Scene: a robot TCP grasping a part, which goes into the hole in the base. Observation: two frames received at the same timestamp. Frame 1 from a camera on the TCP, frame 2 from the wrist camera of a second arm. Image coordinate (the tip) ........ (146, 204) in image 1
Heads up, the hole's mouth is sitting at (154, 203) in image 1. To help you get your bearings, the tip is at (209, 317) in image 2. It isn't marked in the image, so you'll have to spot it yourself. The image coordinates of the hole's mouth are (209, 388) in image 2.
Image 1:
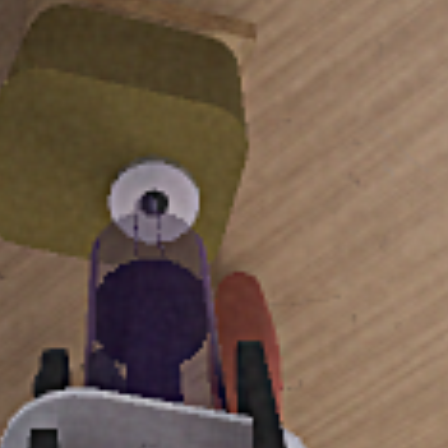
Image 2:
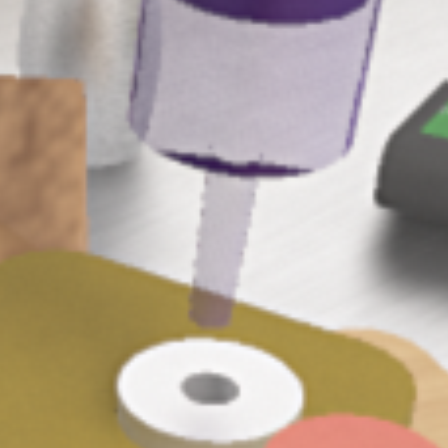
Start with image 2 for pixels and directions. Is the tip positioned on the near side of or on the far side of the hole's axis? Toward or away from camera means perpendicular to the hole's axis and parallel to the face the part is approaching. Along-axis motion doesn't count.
far side
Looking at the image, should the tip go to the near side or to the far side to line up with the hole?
near side
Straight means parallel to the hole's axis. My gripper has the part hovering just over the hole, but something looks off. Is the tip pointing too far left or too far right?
Too far left.
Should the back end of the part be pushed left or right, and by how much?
Left, 3°
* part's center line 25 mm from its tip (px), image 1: (148, 264)
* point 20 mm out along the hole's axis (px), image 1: (150, 246)
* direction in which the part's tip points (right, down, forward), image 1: [-0.03, -0.51, 0.86]
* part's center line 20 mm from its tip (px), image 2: (234, 159)
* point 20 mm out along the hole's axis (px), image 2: (224, 232)
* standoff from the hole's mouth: 7.1 mm
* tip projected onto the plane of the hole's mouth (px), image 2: (204, 370)
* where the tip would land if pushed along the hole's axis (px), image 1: (147, 190)
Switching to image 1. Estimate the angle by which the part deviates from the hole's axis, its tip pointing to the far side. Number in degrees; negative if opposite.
-1
